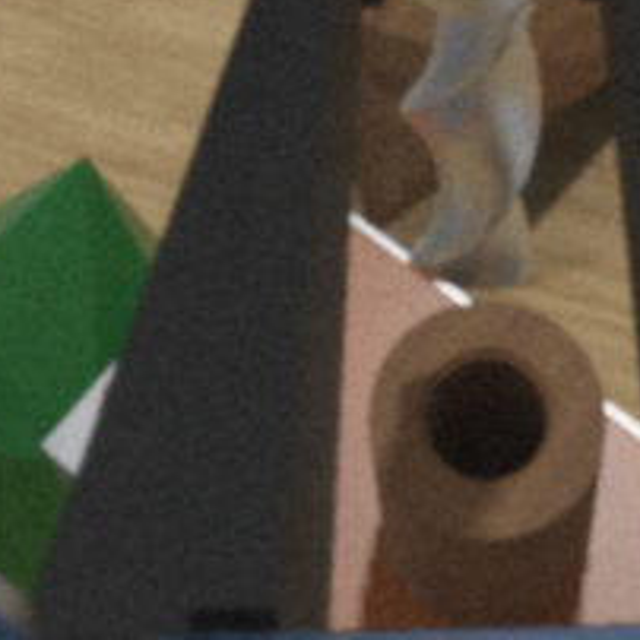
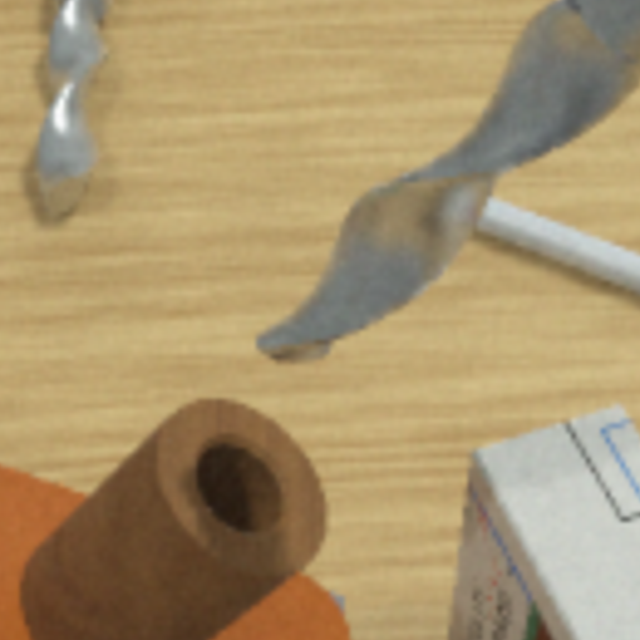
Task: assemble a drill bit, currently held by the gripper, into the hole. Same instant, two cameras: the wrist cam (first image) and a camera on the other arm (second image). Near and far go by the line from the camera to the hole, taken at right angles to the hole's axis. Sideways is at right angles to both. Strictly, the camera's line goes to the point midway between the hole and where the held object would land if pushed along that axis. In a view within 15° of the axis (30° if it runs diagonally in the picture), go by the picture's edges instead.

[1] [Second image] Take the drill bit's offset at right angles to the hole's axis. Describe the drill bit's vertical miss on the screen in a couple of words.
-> Too far up
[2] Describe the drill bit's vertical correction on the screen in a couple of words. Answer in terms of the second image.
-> Move it down
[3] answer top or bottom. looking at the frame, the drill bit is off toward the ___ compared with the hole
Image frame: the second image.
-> top
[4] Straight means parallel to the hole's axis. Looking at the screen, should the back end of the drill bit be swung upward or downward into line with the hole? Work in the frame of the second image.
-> downward
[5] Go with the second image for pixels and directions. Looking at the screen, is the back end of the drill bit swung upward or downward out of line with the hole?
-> upward
